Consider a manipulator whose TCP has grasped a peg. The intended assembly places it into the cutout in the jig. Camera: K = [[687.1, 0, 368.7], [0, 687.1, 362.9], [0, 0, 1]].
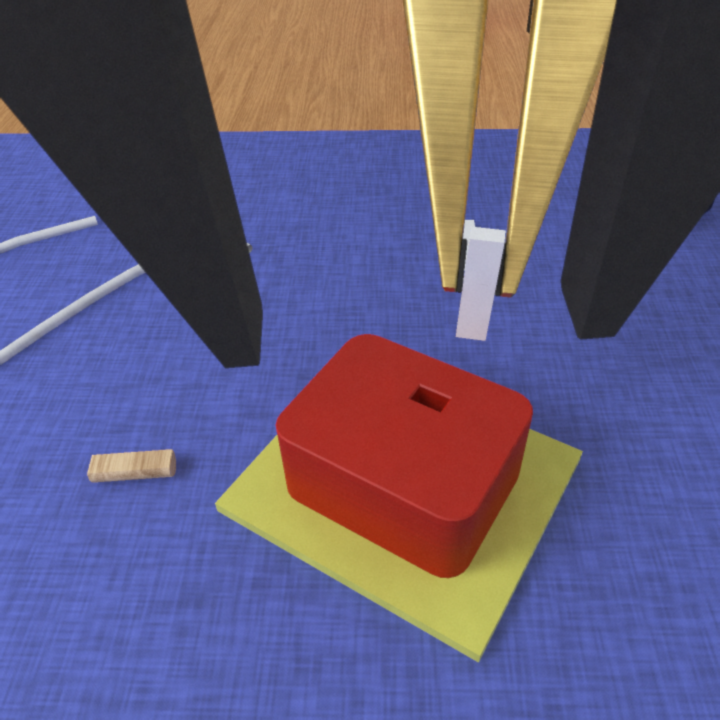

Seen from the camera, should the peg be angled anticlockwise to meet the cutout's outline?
No
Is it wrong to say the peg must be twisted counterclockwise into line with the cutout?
Yes
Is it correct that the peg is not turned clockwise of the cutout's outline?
Yes
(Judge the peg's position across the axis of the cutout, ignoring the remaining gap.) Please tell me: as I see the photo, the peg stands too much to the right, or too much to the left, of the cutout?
Too much to the right
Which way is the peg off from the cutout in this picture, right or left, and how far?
Right, 13.2 mm
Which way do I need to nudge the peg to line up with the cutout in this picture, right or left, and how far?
Left, 13.2 mm
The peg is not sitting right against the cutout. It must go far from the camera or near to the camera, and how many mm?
Near to the camera, by 24.3 mm.
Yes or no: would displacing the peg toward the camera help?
Yes
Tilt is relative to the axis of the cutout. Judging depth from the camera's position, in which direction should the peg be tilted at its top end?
Away from the camera's position
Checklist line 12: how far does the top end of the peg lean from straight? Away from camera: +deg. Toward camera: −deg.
-6°
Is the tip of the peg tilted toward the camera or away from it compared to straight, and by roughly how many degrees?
Away from the camera, 6°
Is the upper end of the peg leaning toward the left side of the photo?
No
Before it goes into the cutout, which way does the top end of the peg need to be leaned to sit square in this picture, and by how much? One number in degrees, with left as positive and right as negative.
2°
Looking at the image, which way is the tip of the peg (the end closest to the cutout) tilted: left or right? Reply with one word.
left
